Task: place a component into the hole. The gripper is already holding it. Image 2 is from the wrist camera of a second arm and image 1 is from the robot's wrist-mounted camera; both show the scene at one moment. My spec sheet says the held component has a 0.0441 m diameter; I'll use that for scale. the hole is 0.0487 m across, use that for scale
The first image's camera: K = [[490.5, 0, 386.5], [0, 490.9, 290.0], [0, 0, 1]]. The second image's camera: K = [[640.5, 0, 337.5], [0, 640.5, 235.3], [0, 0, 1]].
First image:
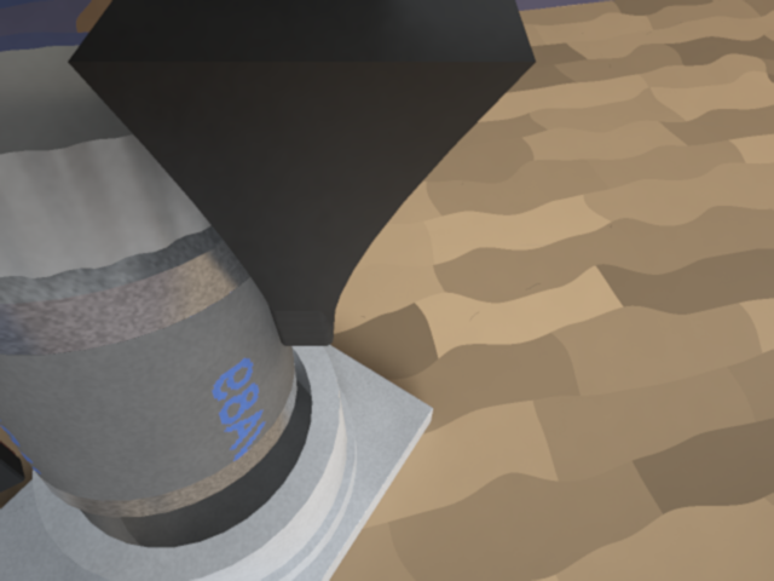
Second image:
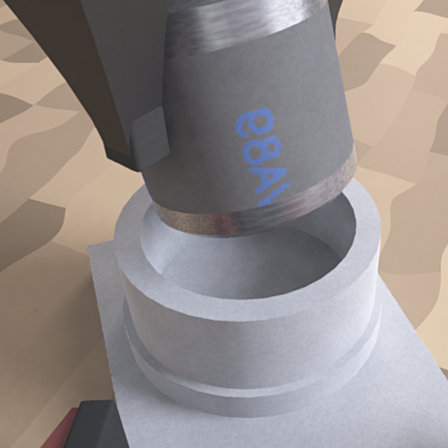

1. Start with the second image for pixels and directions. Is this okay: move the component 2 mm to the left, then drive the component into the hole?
No. Swing the component's upper end 11 degrees to the right and 11 degrees nearer to the camera, pivoting on its lower end. Then make that move, and push it straight in.
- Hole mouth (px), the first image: [192, 414]
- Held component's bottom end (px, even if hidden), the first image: [176, 405]
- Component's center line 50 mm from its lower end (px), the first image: [75, 140]
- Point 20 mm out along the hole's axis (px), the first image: [155, 369]
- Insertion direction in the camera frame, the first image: [0.00, 0.59, 0.81]
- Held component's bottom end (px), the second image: [258, 187]
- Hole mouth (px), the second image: [250, 221]
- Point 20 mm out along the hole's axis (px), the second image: [244, 147]
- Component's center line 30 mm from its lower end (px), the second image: [220, 51]
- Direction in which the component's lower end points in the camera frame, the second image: [0.18, 0.84, 0.52]
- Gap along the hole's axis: 10 mm
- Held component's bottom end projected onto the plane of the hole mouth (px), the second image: [260, 223]
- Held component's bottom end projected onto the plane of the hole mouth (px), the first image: [194, 426]
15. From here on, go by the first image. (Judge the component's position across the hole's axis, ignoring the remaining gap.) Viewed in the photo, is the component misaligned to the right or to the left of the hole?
Right
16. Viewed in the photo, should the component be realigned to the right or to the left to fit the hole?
Left
